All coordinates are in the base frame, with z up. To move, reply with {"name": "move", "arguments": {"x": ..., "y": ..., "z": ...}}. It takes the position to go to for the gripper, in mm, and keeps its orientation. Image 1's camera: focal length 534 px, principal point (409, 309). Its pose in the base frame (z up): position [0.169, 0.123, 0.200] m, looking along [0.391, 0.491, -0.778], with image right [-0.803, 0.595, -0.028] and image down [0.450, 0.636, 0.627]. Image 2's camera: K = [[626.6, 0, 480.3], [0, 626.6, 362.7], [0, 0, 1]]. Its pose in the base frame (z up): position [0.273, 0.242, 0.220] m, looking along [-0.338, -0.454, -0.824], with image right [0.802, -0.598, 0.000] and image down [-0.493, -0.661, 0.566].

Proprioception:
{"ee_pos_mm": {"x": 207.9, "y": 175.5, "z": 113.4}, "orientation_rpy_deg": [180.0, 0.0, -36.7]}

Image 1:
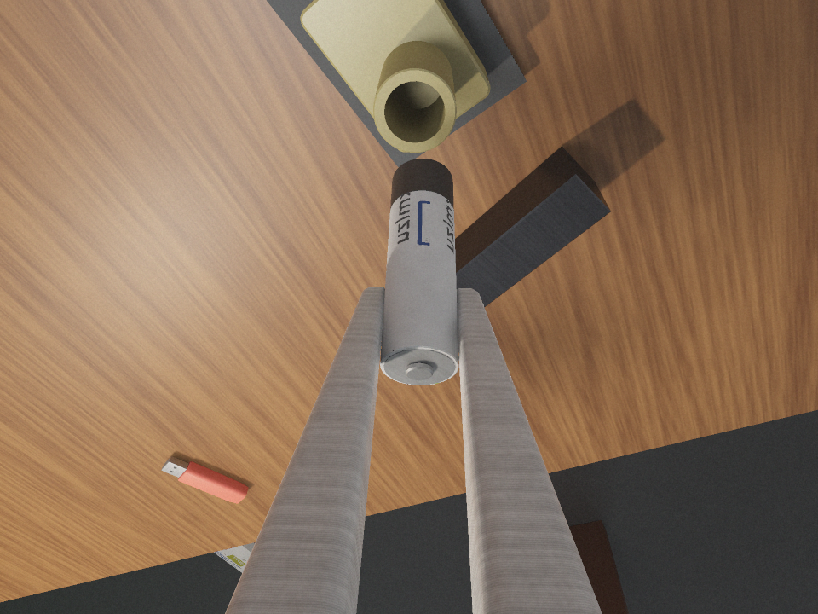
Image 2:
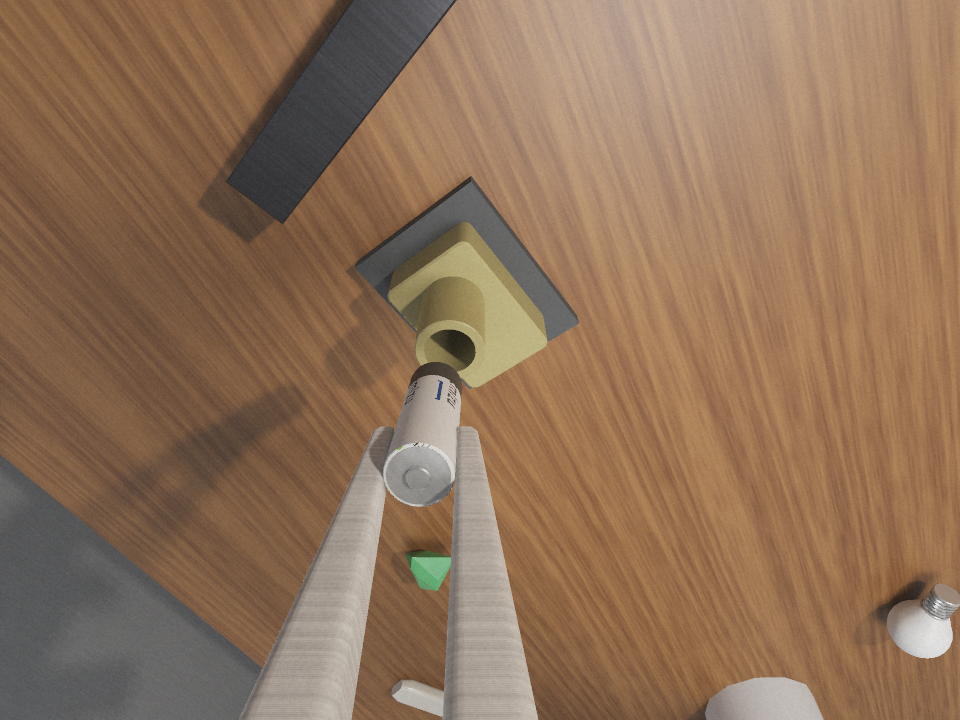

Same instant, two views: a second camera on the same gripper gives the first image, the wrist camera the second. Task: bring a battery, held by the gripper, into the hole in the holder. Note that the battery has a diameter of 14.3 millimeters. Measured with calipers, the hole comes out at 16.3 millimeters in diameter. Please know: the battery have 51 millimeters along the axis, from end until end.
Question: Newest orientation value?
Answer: [180.0, 0.0, -36.7]
